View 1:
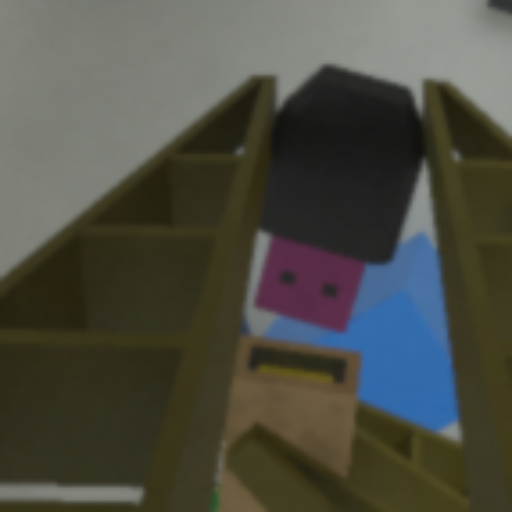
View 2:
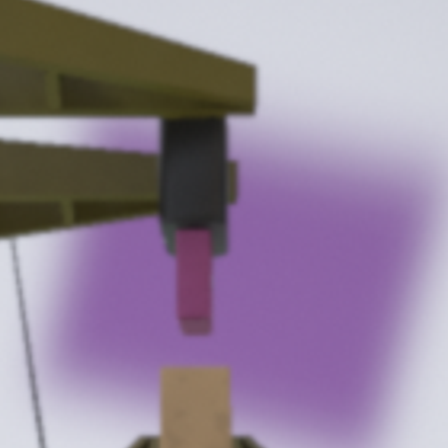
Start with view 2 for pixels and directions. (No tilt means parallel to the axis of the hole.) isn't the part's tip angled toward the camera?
no
